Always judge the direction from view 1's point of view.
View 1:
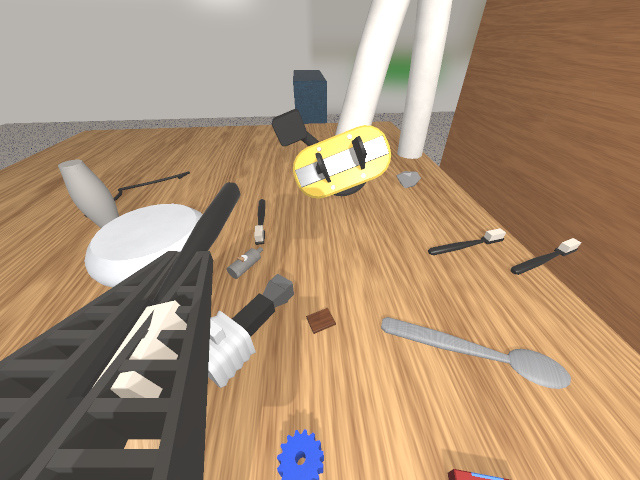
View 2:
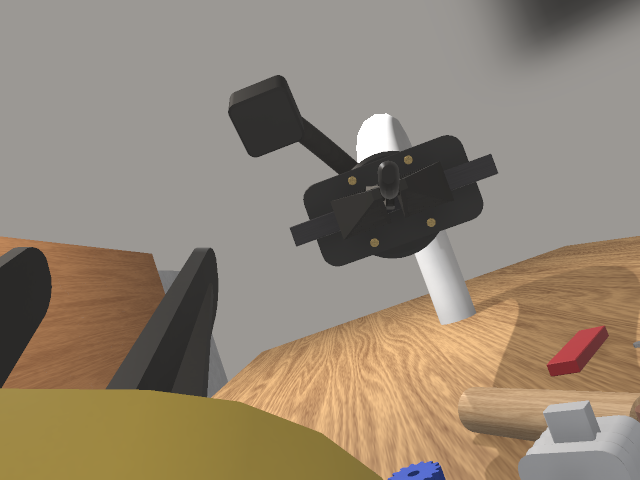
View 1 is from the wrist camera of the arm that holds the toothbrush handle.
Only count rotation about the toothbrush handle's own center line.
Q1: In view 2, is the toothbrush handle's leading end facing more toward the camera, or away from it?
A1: Toward
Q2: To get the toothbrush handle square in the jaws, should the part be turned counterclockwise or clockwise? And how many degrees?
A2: Clockwise, 17°
